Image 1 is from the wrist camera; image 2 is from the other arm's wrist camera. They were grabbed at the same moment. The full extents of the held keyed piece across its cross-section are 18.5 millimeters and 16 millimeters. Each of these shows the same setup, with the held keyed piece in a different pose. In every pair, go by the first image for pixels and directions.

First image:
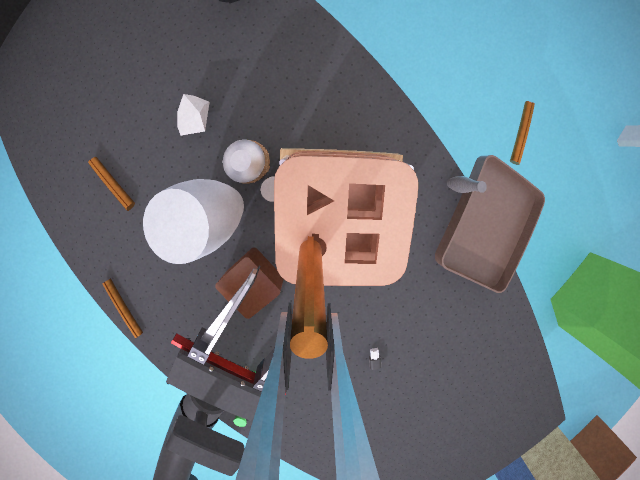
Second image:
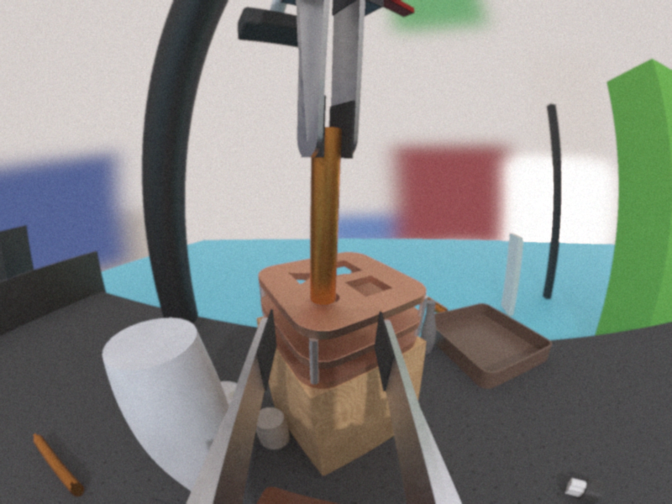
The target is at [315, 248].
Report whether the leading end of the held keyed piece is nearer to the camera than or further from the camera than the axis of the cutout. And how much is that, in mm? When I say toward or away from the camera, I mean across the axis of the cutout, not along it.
further, 1.2 mm
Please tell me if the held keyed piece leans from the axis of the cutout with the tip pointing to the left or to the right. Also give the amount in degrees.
0°
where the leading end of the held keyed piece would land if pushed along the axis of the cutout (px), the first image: [310, 249]
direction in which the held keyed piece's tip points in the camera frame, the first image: [-0.02, -0.37, 0.93]

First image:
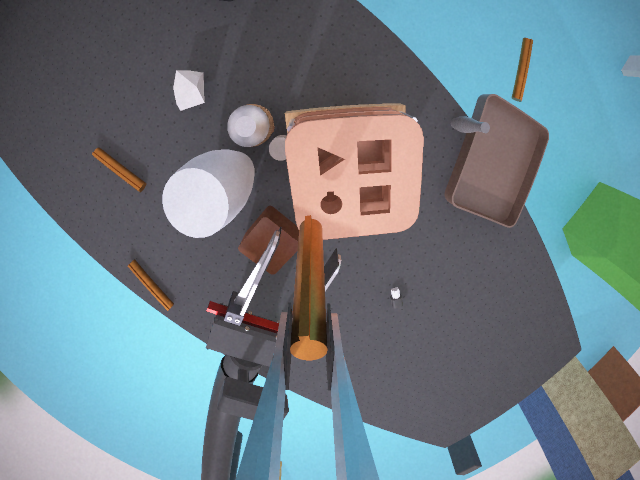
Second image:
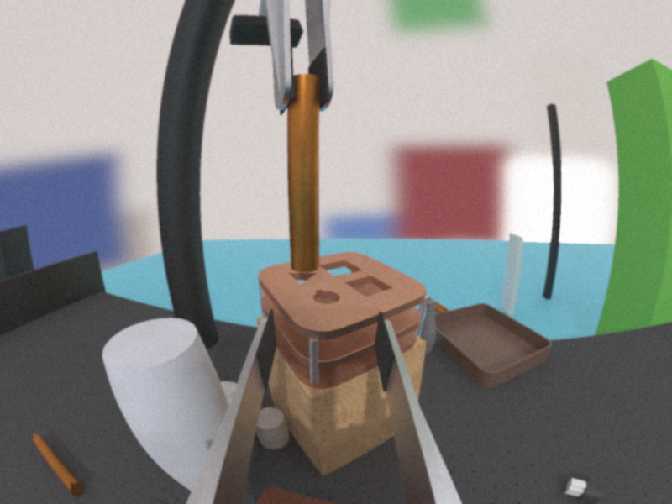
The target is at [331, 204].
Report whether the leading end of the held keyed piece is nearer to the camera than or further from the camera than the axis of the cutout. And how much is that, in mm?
further, 4.1 mm
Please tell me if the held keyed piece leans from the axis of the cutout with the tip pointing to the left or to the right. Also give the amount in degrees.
right, 2°
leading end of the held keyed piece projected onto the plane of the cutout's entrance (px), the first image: [310, 211]
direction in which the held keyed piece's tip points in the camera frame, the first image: [-0.02, -0.55, 0.83]
